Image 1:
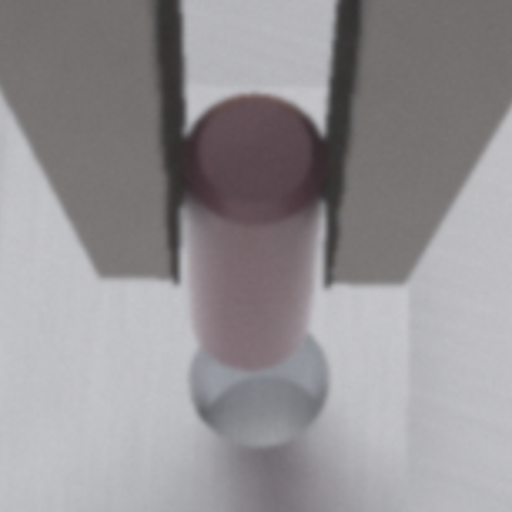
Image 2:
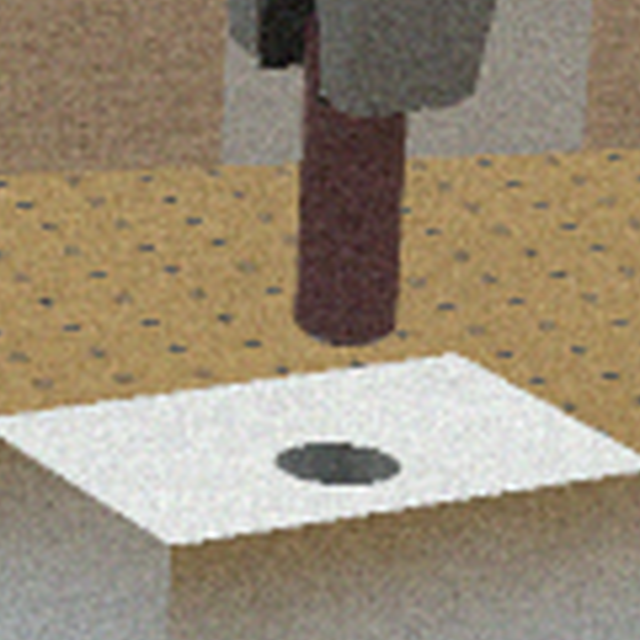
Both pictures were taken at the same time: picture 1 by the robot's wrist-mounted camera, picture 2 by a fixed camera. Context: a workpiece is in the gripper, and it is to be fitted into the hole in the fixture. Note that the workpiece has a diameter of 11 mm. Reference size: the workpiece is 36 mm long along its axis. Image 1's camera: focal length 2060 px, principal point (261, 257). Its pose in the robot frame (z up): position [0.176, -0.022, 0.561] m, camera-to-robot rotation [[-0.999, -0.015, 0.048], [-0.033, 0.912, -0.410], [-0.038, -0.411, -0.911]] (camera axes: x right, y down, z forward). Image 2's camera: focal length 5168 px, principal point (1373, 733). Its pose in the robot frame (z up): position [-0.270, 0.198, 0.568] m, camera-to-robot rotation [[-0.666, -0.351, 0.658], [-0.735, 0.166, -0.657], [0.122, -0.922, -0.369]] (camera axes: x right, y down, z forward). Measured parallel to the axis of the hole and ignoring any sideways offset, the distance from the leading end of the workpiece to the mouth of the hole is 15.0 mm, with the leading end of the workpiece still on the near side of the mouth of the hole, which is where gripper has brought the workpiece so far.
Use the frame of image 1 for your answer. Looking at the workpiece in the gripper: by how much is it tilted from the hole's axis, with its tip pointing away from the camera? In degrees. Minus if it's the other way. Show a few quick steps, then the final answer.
If it were straight, the workpiece would be seen about 23° from end-on
It's seen about 20° from end-on
Its back end leans 23 - 20 = 3° nearer to the camera, so its tip points further from the camera
Answer: +3
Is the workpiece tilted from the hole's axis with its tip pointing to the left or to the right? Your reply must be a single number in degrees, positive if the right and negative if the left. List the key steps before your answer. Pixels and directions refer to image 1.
Tip at (250, 318)
30 mm back along its center line: (254, 184)
If it were straight, that would be at (233, 169)
The difference has a component of 18.7 px to the right
At about 12.95 px/mm, that's 18.7 / 12.95 = 1.4 mm
Its back end leans asin(1.4 / 30) = 3° that way, so its tip points to the left
Answer: -3
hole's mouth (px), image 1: (259, 379)
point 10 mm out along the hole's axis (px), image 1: (254, 340)
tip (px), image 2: (345, 332)
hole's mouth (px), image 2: (338, 464)
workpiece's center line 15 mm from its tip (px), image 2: (351, 201)
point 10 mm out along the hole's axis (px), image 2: (342, 376)
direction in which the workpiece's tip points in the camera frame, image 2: [-0.13, 0.89, 0.43]
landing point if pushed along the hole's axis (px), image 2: (338, 463)
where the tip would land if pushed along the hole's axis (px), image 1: (256, 377)
